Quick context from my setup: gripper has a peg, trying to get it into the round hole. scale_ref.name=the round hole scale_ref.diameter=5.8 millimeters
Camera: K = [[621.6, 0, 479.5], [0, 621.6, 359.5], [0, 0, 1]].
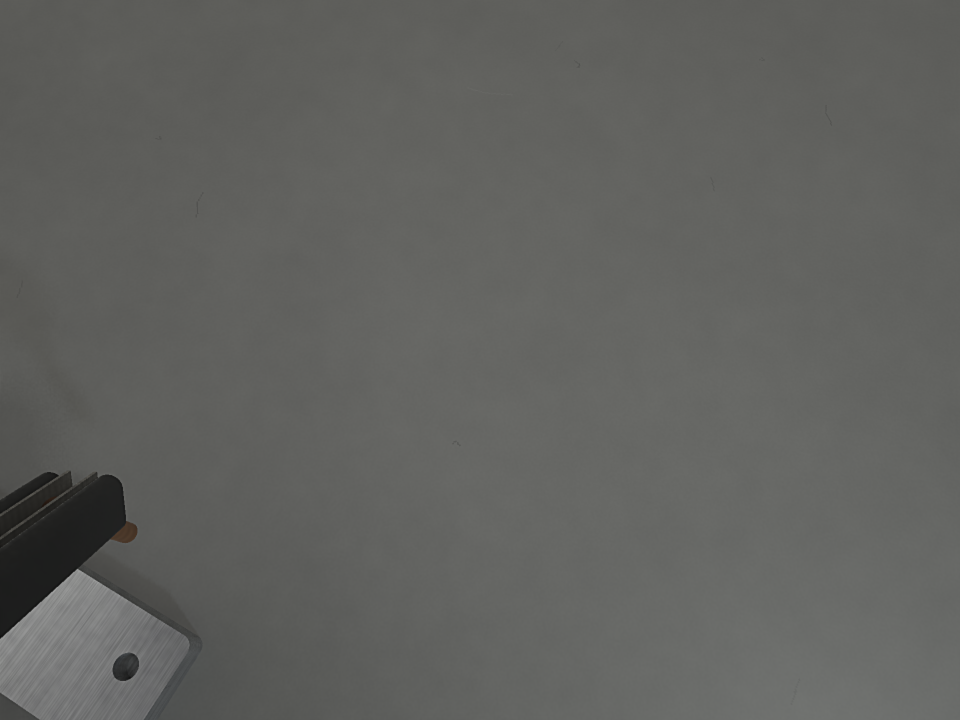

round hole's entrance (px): [125, 666]
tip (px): [127, 532]
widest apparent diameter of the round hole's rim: 31 px
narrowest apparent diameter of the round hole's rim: 24 px
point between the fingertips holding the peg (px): [85, 498]
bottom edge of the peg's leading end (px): [123, 543]
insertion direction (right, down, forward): [-0.02, 0.42, 0.91]
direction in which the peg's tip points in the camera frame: [-0.02, 0.41, 0.91]
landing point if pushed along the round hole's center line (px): [160, 543]
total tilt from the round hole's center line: 0°
